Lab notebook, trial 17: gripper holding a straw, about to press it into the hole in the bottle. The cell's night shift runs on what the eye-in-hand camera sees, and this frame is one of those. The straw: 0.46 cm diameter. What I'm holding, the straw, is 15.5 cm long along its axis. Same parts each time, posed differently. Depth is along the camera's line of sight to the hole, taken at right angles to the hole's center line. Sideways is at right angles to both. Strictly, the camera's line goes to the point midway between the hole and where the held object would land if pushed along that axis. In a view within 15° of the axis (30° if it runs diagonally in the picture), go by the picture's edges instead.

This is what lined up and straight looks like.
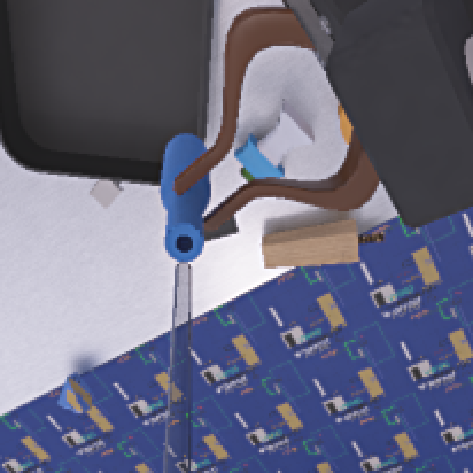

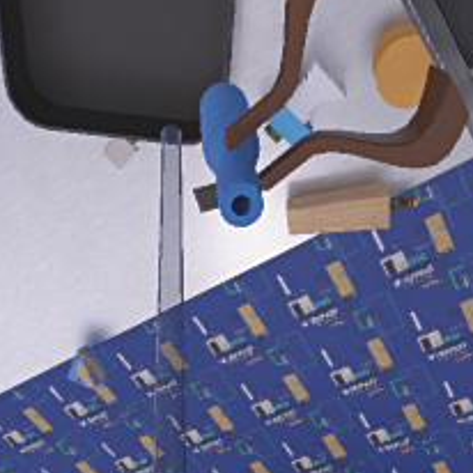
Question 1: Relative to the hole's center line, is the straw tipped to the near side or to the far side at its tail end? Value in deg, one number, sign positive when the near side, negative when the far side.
-12
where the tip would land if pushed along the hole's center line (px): (171, 131)

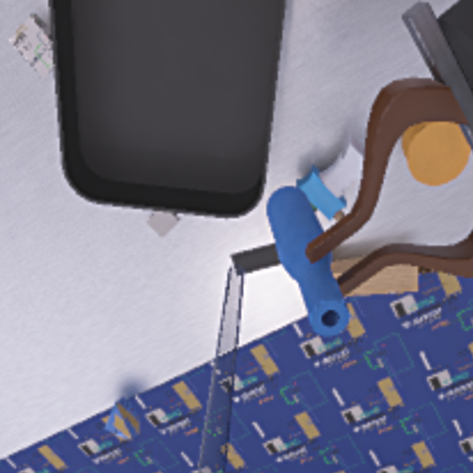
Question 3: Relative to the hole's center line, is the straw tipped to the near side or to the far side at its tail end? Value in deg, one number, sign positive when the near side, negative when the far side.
2
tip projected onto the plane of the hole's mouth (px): (235, 266)

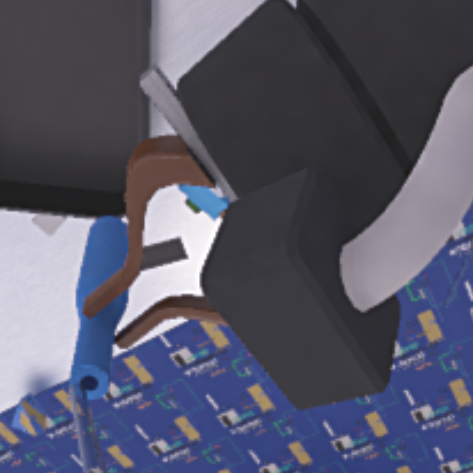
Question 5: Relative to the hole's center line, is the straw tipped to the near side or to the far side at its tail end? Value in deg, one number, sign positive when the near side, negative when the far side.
19
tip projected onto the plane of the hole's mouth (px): (78, 384)

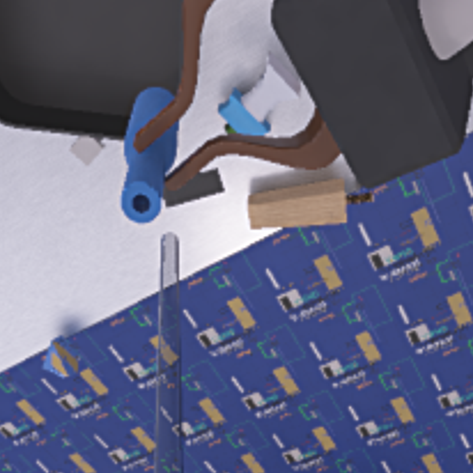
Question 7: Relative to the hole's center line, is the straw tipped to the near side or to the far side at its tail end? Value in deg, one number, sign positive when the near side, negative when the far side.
0
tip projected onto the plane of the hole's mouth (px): (171, 212)

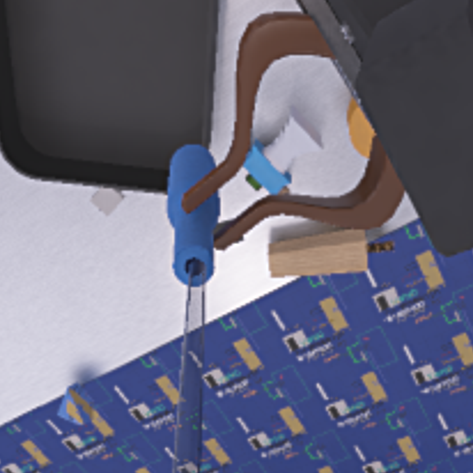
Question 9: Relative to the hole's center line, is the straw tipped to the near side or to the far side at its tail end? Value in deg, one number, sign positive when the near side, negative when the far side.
0
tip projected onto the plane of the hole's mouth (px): (197, 263)

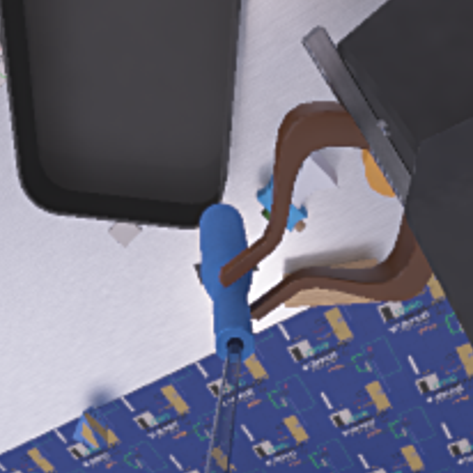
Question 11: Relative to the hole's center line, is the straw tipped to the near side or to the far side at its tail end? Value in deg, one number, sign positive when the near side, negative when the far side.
10
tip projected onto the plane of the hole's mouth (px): (234, 350)

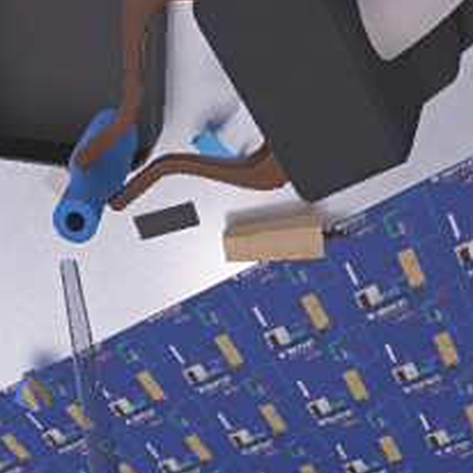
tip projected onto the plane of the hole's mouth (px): (72, 258)
